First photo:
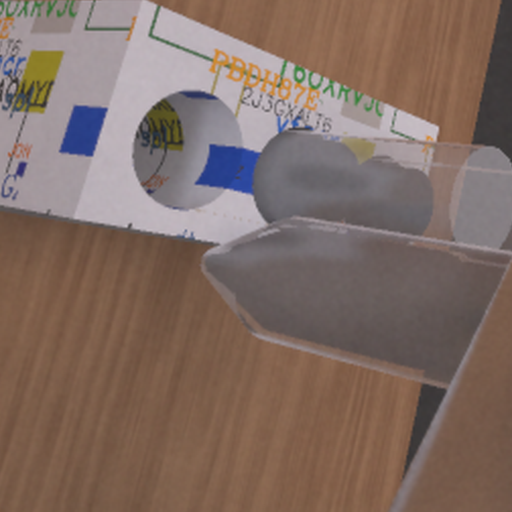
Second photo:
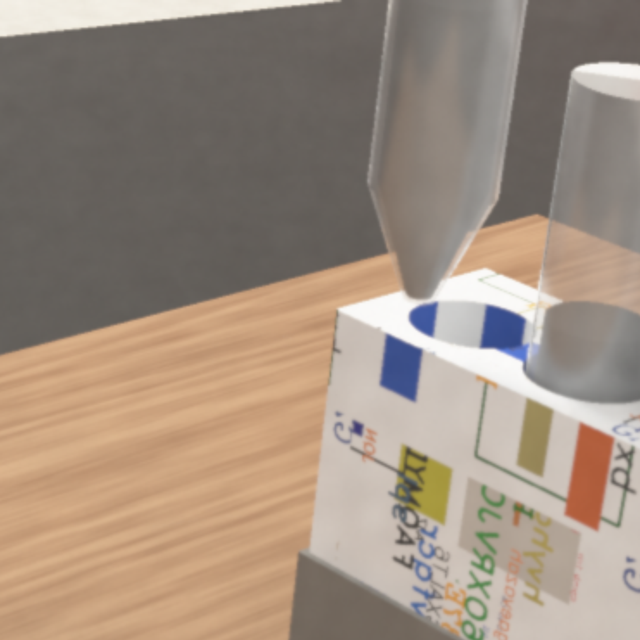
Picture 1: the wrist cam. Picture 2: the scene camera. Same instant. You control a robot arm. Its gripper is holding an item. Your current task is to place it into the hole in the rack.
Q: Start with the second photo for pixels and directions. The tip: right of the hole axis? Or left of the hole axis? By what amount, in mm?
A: left, 11.9 mm
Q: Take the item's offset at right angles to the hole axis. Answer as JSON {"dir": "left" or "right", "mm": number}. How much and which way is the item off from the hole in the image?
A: {"dir": "left", "mm": 11.9}
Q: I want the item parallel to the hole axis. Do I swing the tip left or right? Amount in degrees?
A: right, 0.1°
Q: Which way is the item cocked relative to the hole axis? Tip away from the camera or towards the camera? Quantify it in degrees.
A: away, 0.7°
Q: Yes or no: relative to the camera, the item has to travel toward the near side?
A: No
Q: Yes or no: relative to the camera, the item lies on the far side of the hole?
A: No
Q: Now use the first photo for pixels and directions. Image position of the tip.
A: [213, 262]
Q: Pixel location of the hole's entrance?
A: [191, 150]
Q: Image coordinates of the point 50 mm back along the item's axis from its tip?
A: [382, 298]
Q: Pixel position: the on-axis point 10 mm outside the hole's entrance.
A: [219, 153]
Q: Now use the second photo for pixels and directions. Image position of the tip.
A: [418, 298]
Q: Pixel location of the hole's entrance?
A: [472, 324]
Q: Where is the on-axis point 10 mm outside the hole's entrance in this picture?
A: [478, 280]
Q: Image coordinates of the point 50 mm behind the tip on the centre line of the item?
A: [449, 60]
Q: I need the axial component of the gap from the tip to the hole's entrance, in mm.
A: 12.2 mm
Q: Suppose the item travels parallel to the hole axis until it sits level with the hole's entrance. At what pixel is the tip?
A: [411, 353]
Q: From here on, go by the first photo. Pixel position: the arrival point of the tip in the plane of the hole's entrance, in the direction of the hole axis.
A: [178, 255]
